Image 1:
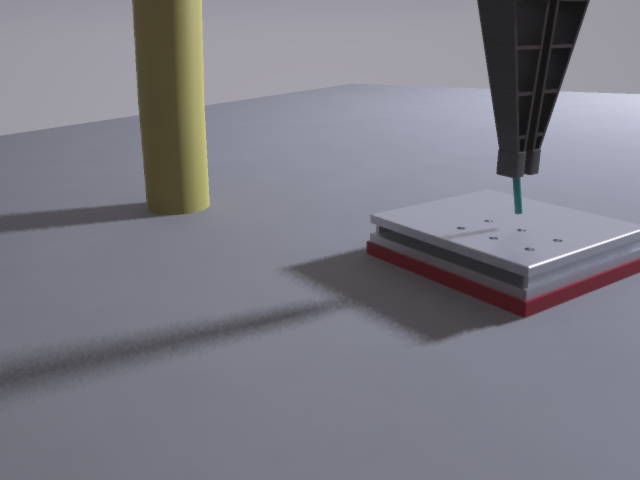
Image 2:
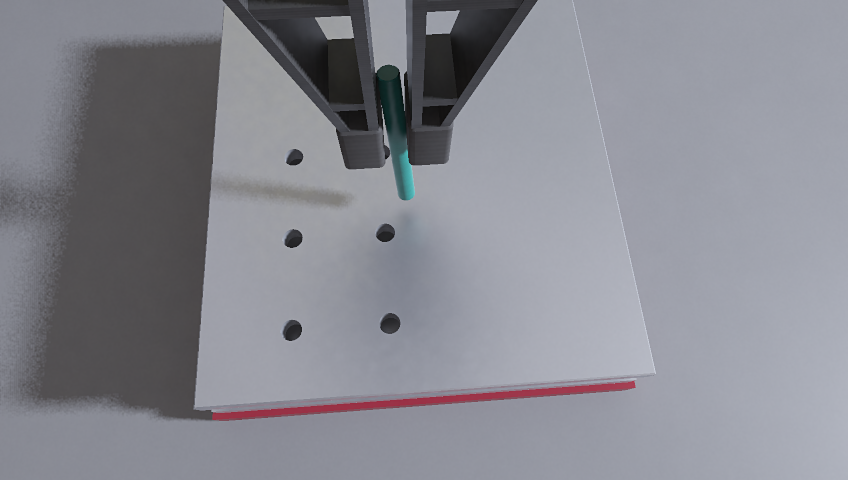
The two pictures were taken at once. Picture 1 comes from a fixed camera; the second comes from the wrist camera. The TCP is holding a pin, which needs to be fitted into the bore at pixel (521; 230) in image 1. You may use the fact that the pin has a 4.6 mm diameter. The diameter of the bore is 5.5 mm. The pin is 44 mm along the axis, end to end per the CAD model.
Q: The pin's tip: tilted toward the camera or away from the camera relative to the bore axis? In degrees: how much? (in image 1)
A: 1° toward
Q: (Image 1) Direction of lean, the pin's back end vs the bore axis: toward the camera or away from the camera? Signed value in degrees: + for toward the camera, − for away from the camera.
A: -1
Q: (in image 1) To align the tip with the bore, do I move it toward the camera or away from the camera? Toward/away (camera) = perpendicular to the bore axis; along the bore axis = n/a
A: Toward
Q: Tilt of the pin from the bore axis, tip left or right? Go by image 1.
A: Right
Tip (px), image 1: (518, 213)
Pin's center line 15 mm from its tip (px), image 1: (517, 189)
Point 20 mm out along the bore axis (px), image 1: (524, 198)
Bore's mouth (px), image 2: (385, 232)
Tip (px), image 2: (406, 193)
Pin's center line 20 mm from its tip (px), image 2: (399, 147)
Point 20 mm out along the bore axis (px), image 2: (381, 202)
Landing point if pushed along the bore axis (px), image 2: (406, 205)
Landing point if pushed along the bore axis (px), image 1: (517, 225)
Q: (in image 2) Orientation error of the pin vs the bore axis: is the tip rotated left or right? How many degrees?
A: 4° right
